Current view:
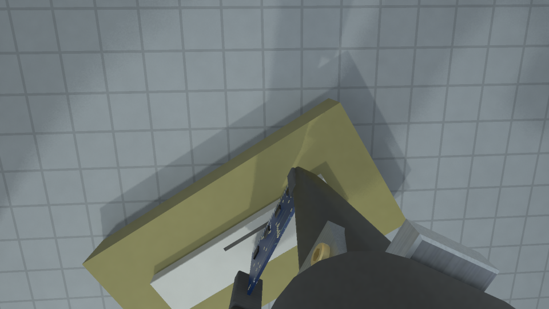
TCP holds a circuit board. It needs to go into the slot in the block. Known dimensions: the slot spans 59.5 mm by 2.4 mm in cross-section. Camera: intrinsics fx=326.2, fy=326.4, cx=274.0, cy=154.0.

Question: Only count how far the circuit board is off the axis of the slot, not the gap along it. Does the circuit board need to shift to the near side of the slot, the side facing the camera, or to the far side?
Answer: far
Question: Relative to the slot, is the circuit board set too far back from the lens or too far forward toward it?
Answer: Too far forward toward the lens, 7.7 mm.
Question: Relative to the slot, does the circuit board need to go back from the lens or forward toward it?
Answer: Back from the lens, 7.7 mm.
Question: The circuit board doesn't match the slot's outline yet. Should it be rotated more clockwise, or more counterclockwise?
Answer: It should be rotated more clockwise.
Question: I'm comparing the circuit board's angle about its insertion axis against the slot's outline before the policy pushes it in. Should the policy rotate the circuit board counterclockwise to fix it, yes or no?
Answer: No.
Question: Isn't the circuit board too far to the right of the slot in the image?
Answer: Yes
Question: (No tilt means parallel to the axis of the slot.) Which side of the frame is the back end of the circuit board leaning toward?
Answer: Left
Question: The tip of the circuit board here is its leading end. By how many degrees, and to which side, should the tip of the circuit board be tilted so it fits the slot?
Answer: 4° to the left
